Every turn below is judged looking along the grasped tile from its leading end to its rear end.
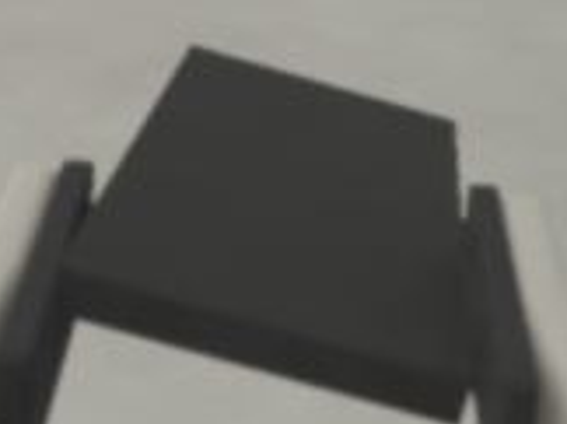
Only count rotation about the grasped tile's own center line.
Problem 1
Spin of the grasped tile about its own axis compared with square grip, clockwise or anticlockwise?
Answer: Anticlockwise
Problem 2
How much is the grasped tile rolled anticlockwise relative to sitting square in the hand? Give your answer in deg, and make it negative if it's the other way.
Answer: +12.2
